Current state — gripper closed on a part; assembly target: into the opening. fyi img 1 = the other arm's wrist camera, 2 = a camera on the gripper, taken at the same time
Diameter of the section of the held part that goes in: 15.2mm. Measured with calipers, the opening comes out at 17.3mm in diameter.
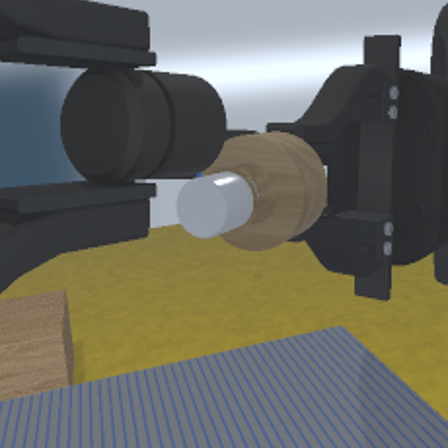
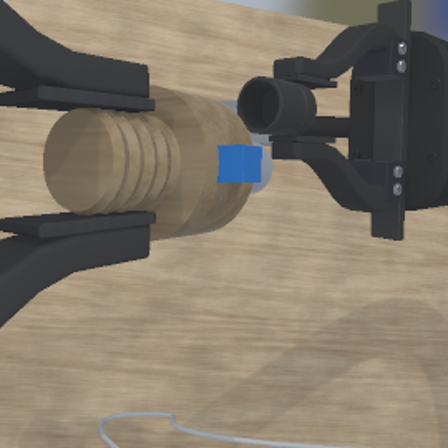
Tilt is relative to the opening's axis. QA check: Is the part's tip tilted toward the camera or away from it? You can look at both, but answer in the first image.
The tip is tilted 7° toward the camera.
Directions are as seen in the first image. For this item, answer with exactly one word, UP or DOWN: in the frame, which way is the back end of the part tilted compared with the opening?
UP
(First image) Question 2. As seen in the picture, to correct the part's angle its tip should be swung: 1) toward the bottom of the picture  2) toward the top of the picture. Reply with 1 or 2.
2
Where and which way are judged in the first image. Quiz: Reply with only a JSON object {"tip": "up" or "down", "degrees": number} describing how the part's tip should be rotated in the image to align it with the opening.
{"tip": "up", "degrees": 3}
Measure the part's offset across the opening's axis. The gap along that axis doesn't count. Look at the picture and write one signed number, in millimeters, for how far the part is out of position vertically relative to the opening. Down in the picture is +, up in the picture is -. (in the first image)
+19 mm
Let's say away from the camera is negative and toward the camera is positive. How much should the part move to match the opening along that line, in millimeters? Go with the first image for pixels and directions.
+18 mm
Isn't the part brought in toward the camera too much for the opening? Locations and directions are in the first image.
No
